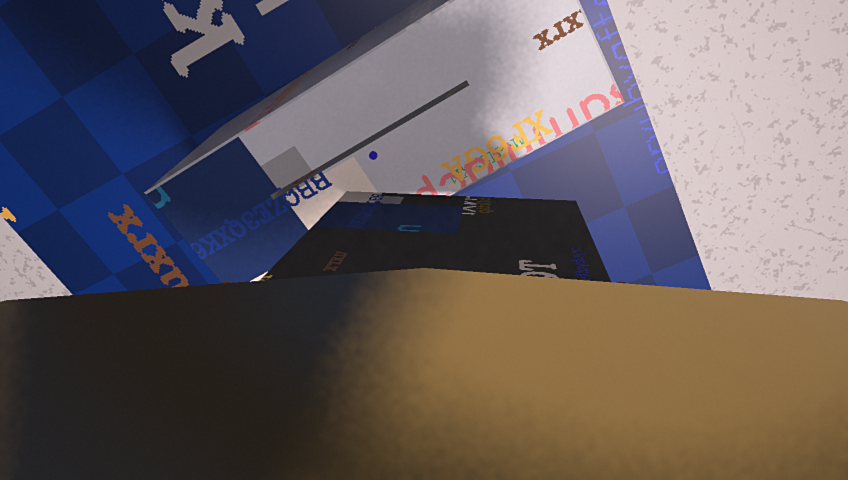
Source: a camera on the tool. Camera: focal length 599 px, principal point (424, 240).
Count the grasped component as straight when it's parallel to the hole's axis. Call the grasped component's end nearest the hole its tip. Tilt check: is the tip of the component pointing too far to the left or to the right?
right

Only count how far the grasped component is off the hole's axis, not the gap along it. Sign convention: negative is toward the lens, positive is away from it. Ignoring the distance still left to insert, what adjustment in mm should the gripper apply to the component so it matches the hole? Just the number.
-9

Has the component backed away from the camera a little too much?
Yes

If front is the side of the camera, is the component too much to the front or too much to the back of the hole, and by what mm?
Too much to the back, 9 mm.

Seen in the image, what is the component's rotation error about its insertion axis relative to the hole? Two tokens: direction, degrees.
clockwise 31

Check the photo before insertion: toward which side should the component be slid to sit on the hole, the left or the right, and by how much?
The left, 23 mm

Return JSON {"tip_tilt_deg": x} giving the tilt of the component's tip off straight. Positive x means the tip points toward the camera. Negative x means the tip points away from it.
{"tip_tilt_deg": -7}

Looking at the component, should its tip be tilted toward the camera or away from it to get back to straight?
toward
